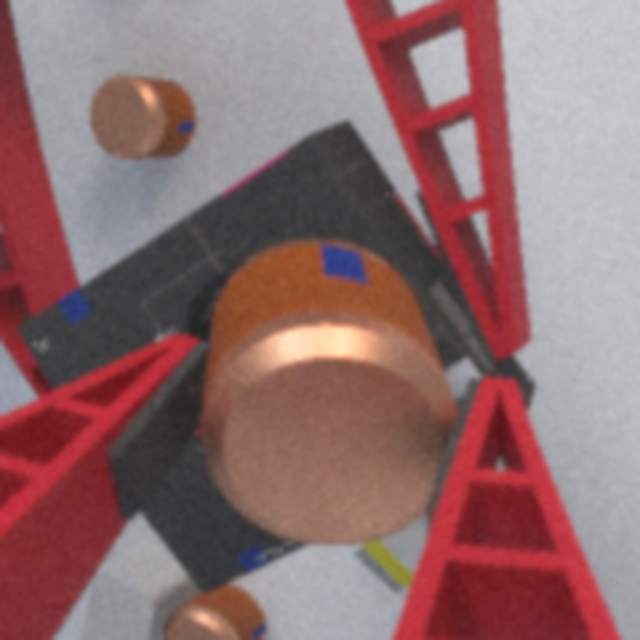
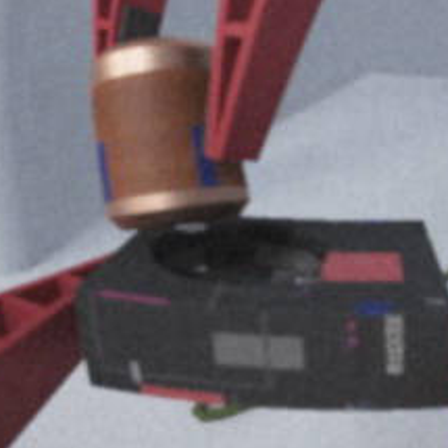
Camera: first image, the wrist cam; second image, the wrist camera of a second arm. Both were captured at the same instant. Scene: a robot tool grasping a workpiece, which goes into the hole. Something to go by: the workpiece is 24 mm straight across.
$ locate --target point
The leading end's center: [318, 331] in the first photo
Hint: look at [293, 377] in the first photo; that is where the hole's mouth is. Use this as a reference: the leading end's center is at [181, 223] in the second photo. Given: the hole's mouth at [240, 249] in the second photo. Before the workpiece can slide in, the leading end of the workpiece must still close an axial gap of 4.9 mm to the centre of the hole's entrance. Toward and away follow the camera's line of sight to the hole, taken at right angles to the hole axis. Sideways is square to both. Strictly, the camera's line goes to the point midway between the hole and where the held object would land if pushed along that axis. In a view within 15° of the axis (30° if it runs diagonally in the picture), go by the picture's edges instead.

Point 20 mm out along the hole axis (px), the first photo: [232, 438]
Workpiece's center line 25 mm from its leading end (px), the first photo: [332, 437]
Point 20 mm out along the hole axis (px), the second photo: [236, 131]
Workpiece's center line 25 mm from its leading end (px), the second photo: [158, 73]
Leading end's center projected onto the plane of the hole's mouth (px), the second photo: [183, 252]
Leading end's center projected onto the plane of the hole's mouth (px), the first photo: [330, 319]
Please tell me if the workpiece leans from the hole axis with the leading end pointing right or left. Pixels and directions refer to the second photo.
Right
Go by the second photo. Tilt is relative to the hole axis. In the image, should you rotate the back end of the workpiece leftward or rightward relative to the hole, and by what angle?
Rightward, 8°
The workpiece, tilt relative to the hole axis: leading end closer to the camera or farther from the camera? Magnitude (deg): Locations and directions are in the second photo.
Closer, 19 degrees
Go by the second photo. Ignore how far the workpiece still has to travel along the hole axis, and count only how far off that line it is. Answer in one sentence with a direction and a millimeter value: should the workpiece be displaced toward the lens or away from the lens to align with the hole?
It should be displaced 1.4 mm away from the lens.
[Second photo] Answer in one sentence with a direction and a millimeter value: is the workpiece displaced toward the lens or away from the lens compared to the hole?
It is displaced 1.4 mm toward the lens.
